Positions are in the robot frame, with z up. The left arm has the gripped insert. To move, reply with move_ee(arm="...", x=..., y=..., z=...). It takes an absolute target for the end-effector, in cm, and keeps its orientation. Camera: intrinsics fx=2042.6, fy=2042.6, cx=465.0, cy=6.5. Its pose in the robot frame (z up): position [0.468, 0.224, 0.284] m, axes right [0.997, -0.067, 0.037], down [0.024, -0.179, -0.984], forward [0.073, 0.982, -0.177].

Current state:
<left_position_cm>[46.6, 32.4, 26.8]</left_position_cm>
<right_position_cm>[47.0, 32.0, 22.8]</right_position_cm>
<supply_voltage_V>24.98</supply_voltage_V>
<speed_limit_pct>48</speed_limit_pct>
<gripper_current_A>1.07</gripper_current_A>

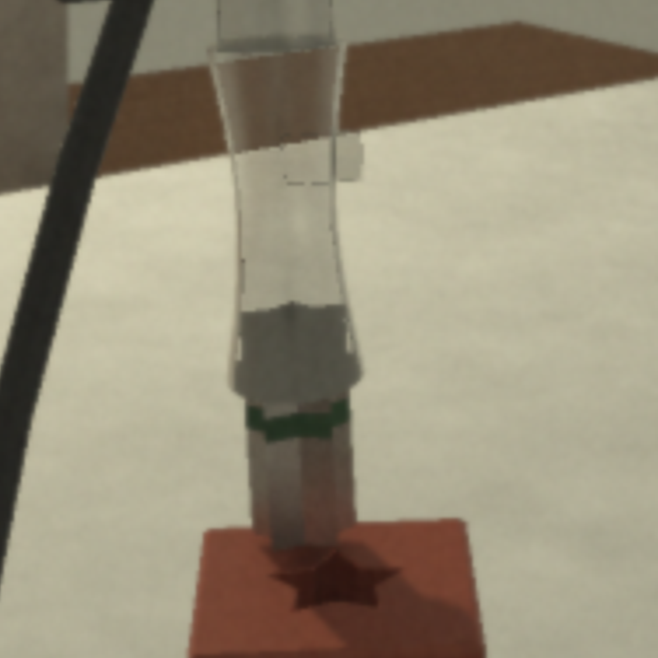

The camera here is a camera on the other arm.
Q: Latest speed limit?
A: 48%
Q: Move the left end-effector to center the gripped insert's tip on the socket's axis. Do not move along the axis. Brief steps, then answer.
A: Now at [46.6, 32.4, 26.8]
Move by [0.2, -0.4, 0.0]
x: 46.6 + 0.2 = 46.8
y: 32.4 - 0.4 = 32.0
z: 26.8 + 0.0 = 26.8
Final answer: move_ee(arm="left", x=46.8, y=32.0, z=26.8)
